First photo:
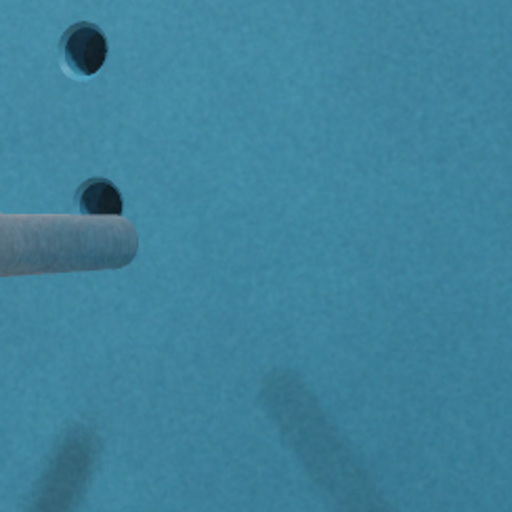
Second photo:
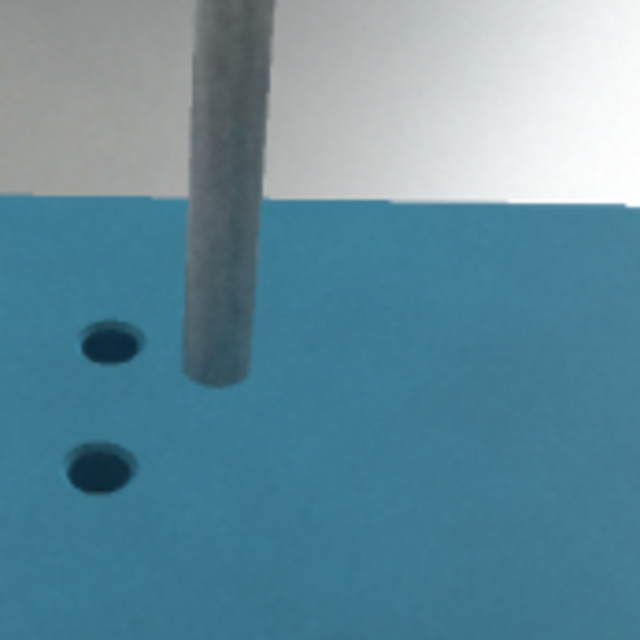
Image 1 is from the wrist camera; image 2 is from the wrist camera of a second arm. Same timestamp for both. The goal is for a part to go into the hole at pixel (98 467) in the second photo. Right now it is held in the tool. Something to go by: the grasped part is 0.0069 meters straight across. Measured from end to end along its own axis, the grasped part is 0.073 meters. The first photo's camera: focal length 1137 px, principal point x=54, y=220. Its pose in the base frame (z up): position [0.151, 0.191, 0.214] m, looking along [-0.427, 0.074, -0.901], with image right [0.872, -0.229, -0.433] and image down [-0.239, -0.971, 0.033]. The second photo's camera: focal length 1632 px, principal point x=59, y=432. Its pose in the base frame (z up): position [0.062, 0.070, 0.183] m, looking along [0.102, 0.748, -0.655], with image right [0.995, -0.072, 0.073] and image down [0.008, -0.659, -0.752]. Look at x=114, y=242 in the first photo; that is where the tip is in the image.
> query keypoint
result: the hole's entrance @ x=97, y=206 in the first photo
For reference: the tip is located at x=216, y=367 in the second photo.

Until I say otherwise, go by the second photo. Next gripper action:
Swing the part's tail end 3 deg closer to the camera, pivoting on its tip. Move the part 12 mm left and 5 mm farther from the camera. Then slide it straight in.
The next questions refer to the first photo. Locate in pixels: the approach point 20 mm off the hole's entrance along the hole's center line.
x=23, y=211
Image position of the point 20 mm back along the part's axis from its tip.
x=30, y=244
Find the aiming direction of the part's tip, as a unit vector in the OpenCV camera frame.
[0.52, 0.00, 0.85]
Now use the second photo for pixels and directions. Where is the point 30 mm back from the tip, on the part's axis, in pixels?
x=230, y=96
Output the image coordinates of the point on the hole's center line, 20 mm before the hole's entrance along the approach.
x=95, y=323
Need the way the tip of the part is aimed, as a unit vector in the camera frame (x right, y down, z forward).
[0.02, 0.79, 0.62]
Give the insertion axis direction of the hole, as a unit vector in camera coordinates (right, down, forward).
[0.03, 0.76, 0.65]
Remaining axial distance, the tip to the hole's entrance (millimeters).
19 mm
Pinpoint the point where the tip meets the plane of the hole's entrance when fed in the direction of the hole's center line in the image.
x=211, y=502
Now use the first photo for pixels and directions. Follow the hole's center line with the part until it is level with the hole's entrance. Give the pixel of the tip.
x=177, y=234
